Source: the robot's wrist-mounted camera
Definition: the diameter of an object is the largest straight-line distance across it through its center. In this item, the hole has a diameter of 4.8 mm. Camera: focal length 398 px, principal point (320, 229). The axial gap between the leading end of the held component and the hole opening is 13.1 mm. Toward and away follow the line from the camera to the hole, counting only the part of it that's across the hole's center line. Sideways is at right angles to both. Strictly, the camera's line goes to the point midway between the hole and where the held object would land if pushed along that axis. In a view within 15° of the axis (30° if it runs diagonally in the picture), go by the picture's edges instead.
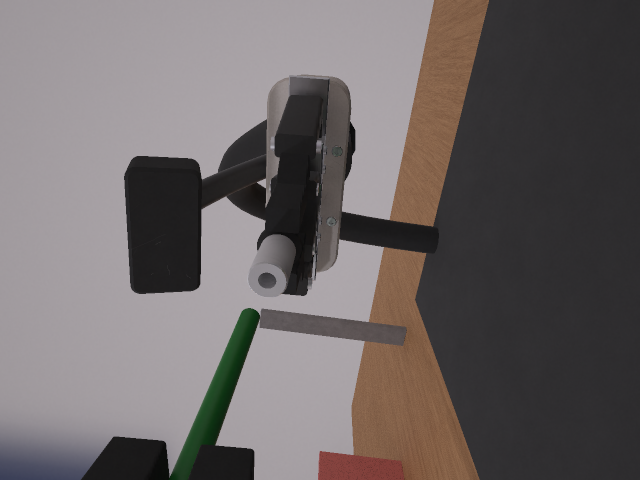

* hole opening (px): (267, 280)
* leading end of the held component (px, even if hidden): (250, 315)
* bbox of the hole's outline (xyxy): [258, 272, 276, 288]
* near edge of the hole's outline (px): (269, 273)
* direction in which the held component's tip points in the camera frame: [0.08, -0.40, 0.91]
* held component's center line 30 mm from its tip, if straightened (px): (210, 422)
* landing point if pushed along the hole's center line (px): (261, 285)
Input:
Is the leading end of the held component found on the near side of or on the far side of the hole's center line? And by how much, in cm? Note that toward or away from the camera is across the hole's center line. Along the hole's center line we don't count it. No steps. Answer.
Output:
far side, 0.2 cm
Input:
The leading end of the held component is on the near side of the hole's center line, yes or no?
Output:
no
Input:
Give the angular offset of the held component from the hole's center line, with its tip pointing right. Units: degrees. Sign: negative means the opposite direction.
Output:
0
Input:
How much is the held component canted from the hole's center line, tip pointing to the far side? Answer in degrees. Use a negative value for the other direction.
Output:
-2
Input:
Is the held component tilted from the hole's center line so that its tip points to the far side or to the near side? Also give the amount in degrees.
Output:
near side, 2°
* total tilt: 2°
